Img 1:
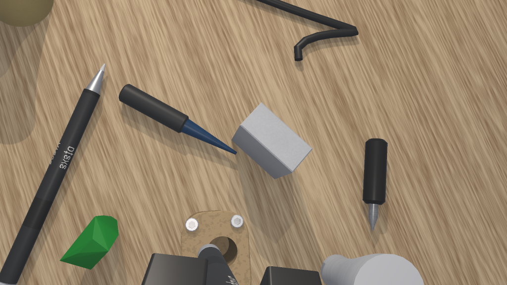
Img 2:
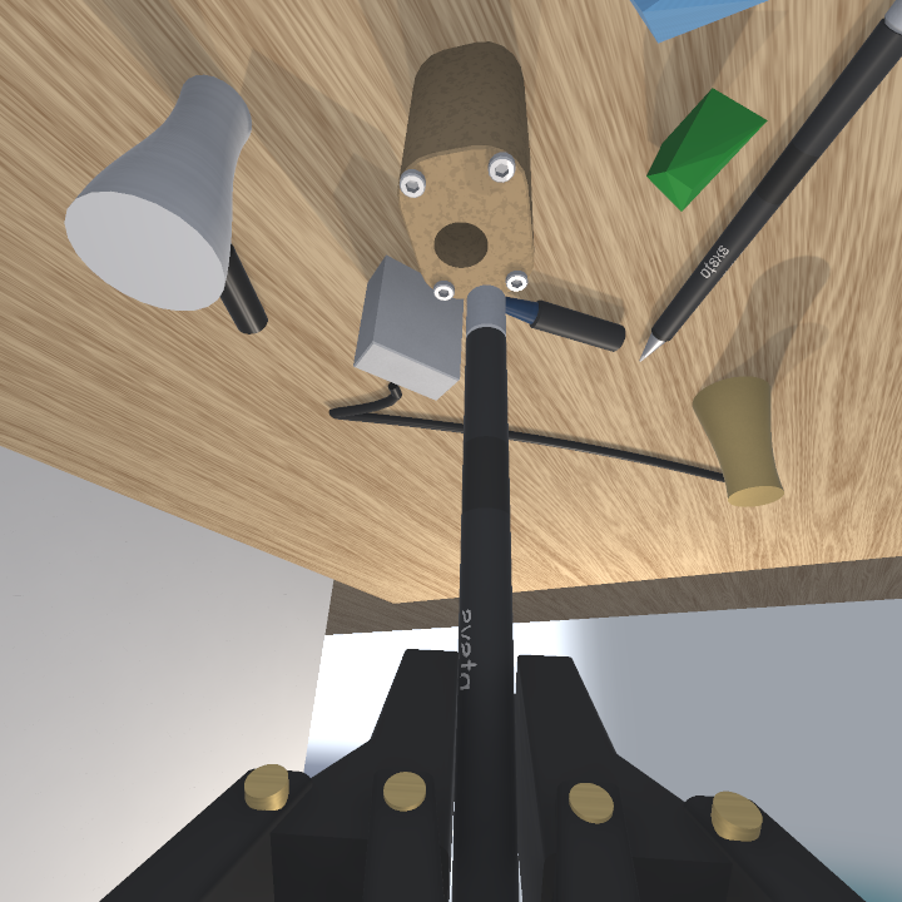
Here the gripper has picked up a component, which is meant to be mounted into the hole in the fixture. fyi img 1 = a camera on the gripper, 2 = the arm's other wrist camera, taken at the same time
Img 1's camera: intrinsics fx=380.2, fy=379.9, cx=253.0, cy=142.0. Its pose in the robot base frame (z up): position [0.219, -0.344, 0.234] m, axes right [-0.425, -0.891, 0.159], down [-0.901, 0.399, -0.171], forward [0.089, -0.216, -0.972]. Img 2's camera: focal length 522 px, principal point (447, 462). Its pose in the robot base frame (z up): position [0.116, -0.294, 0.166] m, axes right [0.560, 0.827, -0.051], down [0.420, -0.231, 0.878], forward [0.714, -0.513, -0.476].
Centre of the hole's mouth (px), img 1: (222, 252)
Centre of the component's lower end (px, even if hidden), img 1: (209, 255)
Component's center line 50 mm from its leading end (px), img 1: (214, 275)
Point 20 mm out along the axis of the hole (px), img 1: (225, 257)
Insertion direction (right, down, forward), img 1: [-0.16, 0.17, 0.97]
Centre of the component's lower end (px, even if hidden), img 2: (486, 296)
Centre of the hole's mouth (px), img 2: (460, 246)
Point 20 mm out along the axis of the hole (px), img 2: (457, 300)
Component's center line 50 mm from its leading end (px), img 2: (485, 473)
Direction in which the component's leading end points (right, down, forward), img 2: [0.04, -0.88, 0.48]
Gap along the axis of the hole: 0.019 m
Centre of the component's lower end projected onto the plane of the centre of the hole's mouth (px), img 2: (487, 246)
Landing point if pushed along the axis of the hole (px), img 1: (207, 250)
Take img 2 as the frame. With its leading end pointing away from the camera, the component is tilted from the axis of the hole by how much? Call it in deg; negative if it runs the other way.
0
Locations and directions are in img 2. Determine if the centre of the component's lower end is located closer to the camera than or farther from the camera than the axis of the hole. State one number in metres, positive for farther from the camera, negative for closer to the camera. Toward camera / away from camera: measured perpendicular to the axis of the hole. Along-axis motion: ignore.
0.000
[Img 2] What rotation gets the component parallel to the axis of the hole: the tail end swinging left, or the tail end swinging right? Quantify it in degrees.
Left, 1°
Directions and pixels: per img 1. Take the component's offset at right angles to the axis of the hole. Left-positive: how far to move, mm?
-7 mm
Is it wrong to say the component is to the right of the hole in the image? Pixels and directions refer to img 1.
Yes
